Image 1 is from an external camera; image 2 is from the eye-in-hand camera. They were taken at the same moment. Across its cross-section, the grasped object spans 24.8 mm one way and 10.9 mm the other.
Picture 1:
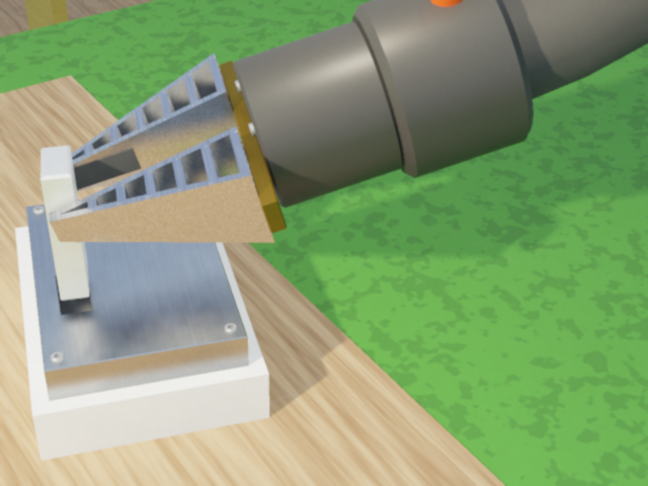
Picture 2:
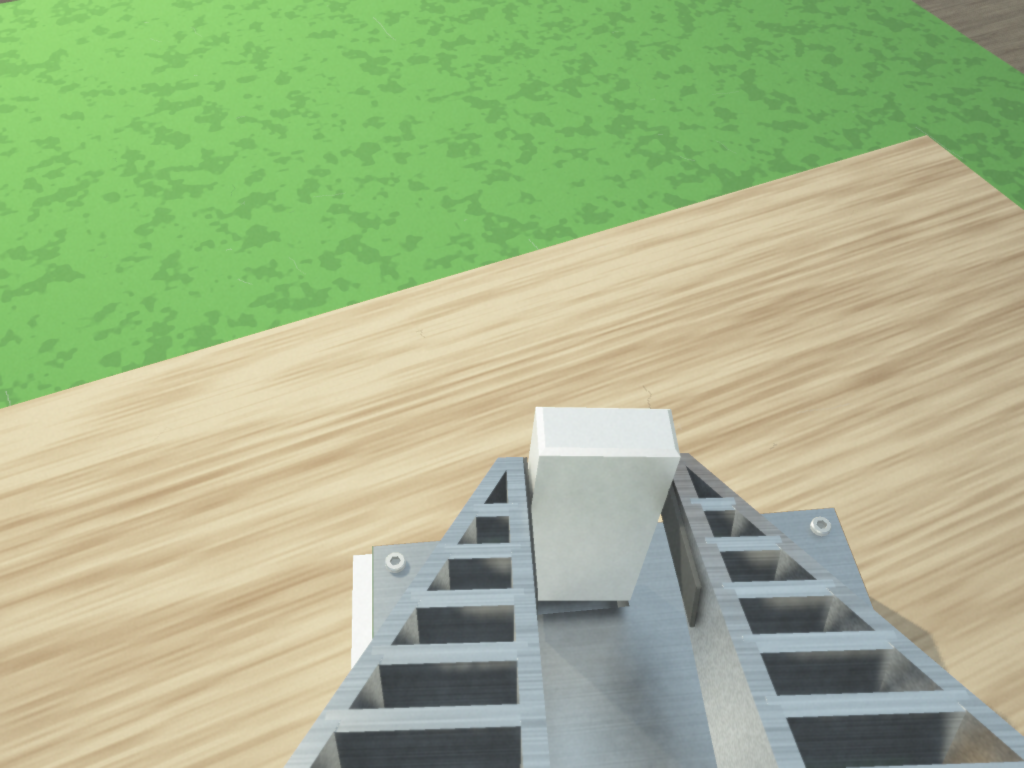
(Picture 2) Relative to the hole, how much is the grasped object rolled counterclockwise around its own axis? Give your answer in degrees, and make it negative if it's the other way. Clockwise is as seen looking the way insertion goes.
-4
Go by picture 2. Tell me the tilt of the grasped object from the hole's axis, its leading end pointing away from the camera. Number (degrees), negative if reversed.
-1
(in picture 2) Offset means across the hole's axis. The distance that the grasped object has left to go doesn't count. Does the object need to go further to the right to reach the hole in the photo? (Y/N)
N
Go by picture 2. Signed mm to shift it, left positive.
1 mm
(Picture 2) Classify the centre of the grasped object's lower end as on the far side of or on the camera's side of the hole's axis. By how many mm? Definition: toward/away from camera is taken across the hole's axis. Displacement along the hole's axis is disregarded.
Camera's side, 1 mm
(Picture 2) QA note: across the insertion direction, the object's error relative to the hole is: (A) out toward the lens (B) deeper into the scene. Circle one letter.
A
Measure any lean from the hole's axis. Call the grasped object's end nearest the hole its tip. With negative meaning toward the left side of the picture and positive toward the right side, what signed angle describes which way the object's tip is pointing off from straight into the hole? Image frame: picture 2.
-3°
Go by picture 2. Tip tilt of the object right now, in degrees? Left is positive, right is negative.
+3°
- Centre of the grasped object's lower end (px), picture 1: (74,282)
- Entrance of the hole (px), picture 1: (73,292)
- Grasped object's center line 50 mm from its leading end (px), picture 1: (57,171)
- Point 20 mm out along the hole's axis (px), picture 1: (67,251)
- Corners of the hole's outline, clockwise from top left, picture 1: (55,275), (86,270), (93,310), (60,315)
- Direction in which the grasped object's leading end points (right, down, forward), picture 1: [0.01, 0.85, 0.53]
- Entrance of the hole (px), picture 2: (566,586)
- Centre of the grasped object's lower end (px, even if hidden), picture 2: (571,580)
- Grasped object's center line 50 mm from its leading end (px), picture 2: (603,444)
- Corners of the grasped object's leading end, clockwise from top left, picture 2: (519,562), (619,563), (624,598), (521,598)
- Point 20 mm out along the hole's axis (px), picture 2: (571,540)
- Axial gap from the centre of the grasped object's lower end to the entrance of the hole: 4 mm
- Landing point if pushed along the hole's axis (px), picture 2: (570,589)
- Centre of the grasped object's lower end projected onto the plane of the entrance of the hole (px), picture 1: (76,291)
